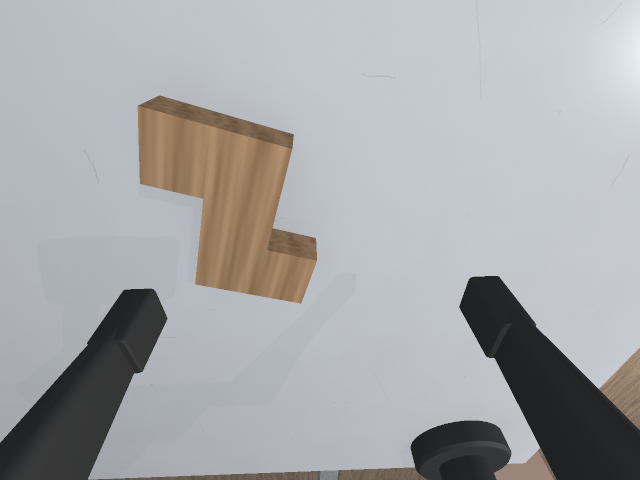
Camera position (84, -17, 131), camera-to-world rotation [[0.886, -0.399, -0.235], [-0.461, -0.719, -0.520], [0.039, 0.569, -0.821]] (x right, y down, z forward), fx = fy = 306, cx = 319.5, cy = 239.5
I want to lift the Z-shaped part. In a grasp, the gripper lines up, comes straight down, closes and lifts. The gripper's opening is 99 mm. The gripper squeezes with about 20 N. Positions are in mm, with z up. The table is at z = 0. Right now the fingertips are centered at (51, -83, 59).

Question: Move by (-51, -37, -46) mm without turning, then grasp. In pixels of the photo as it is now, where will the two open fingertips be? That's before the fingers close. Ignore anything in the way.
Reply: (172, 315) and (352, 308)

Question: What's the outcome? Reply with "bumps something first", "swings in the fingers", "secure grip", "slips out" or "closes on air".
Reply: closes on air
